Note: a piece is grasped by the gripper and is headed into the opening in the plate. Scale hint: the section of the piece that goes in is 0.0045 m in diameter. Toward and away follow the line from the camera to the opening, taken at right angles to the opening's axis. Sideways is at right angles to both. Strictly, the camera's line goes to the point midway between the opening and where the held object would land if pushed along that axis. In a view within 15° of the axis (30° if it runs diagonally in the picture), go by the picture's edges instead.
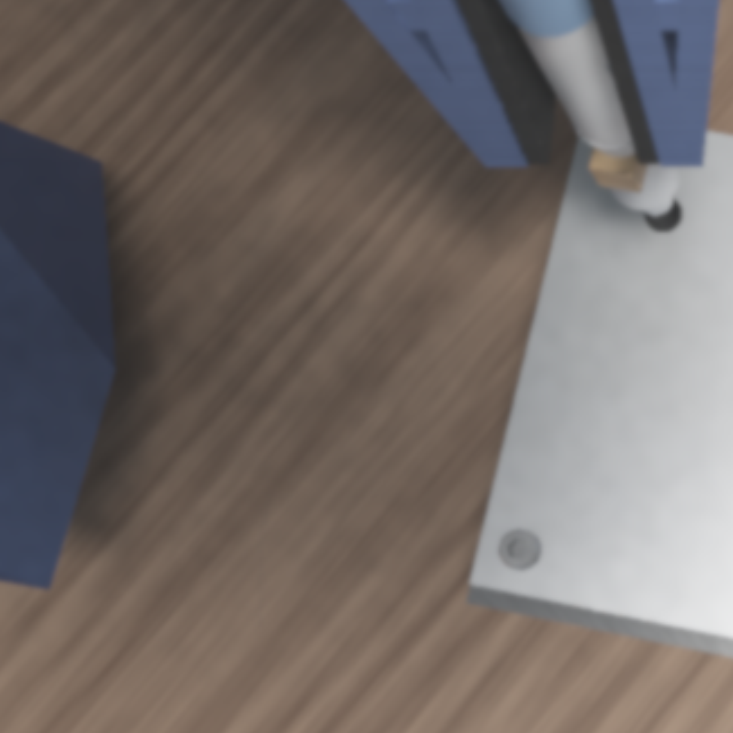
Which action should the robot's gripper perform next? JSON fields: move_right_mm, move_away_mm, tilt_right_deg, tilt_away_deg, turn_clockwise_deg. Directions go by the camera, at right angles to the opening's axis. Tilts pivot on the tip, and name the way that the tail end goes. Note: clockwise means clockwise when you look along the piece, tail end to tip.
{"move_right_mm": 0.1, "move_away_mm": 0.0, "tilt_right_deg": 1, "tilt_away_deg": 0, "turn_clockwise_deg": 0}

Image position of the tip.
[655, 199]

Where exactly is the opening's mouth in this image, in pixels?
[663, 214]

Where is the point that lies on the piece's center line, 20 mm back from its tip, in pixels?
[620, 127]

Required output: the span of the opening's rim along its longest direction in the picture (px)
38

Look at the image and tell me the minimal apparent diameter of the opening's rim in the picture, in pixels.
36

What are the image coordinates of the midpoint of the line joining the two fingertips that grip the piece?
[598, 129]

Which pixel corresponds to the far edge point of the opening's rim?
[655, 197]

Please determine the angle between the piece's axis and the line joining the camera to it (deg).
25

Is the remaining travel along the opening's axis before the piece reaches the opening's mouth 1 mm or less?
No

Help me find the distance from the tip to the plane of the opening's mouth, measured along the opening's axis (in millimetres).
5

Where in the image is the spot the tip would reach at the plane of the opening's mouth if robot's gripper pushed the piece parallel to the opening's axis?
[663, 214]

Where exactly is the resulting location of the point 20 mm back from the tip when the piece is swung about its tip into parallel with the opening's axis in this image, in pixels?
[622, 126]
